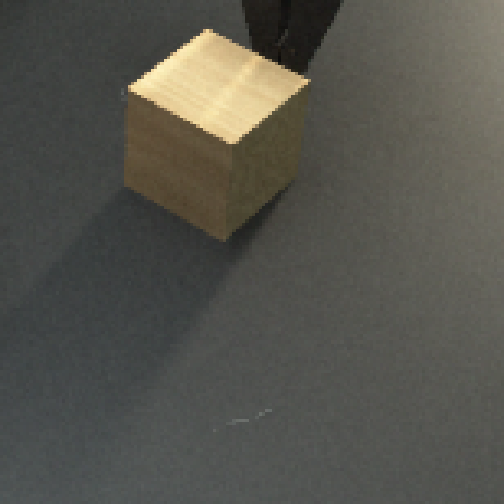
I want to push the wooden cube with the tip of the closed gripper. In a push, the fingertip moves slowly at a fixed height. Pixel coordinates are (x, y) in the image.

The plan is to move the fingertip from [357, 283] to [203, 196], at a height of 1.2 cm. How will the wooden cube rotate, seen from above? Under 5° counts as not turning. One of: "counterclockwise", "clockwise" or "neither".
clockwise
